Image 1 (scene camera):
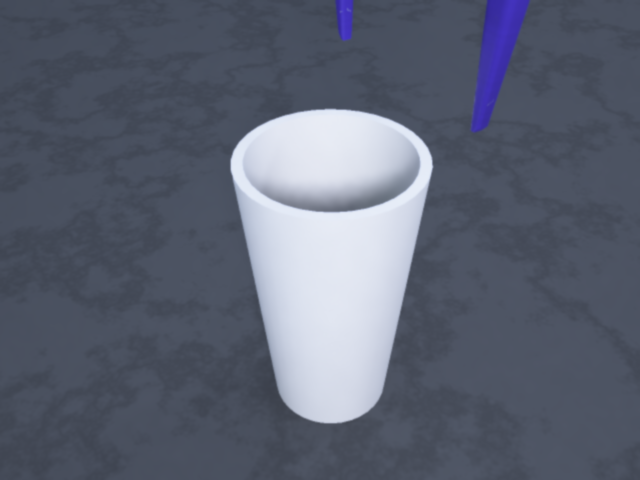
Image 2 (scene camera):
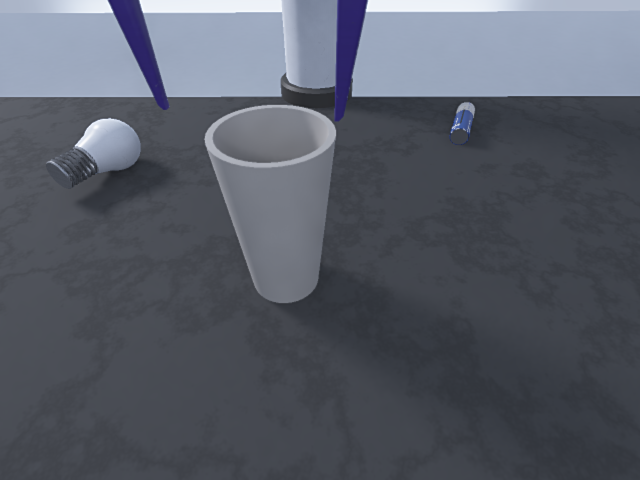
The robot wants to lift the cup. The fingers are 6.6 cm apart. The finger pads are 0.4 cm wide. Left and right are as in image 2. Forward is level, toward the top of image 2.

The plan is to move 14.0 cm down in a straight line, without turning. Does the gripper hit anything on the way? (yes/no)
yes
